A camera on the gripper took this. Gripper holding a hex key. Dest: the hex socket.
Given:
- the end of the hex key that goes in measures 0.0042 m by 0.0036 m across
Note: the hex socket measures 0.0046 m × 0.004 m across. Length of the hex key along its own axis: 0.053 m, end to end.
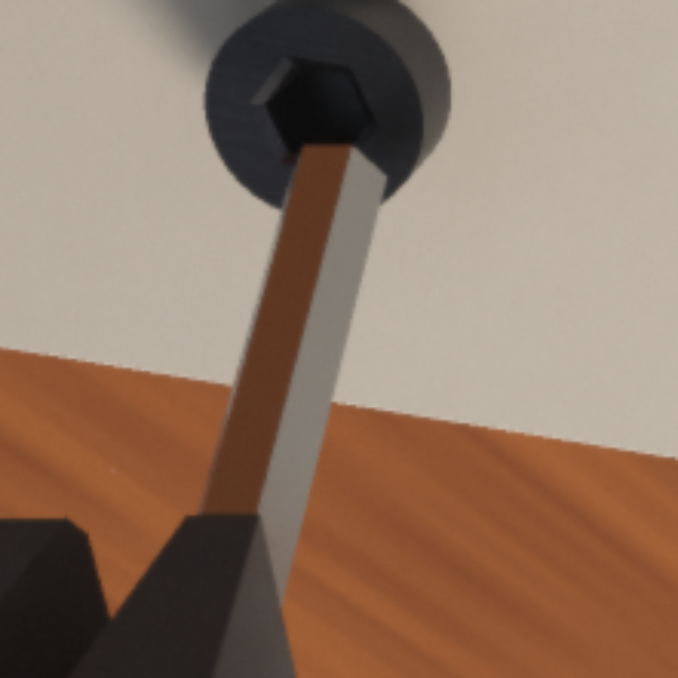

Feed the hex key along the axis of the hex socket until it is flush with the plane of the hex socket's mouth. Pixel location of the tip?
[363, 148]
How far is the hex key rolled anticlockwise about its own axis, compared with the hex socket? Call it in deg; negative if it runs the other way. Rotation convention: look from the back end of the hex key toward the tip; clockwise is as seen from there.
12
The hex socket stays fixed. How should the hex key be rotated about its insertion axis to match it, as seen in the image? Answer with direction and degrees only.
clockwise 12 degrees
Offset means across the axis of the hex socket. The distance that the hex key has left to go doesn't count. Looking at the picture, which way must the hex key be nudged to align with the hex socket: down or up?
Up
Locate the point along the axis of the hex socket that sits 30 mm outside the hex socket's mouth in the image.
[89, 317]
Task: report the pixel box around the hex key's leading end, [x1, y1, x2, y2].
[292, 141, 386, 204]
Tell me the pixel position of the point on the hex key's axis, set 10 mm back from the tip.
[295, 343]
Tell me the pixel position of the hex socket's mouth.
[314, 115]
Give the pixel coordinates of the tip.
[339, 173]
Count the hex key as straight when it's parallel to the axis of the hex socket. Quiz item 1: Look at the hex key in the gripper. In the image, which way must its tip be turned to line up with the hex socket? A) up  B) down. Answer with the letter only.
B
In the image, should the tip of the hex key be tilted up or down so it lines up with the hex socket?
down
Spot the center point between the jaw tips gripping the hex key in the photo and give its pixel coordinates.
[177, 653]
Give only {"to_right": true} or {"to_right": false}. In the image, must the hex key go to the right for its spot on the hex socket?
{"to_right": false}
